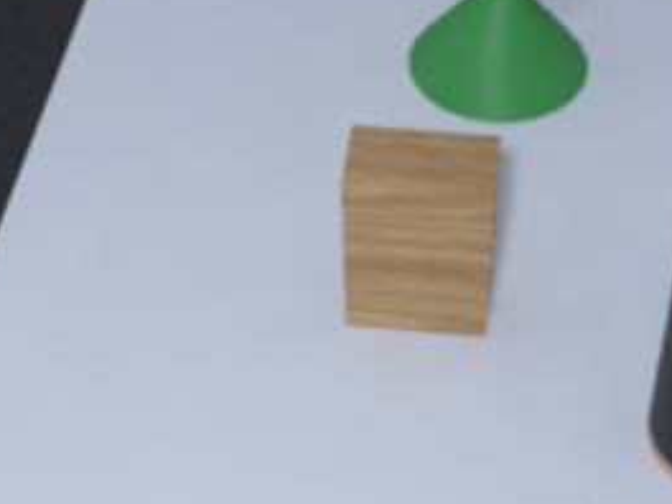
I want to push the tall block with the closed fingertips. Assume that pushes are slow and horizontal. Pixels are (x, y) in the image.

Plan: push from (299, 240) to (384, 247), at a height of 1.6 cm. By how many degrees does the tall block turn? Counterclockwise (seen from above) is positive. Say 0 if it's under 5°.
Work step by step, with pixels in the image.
In the image, it goes mostly right.
The center of mass is at (420, 233). Projected to the push's height, it's at (420, 269).
The push's line passes above the center of mass.
Pushing right, above the center of mass, turns it clockwise.
Answer: -23
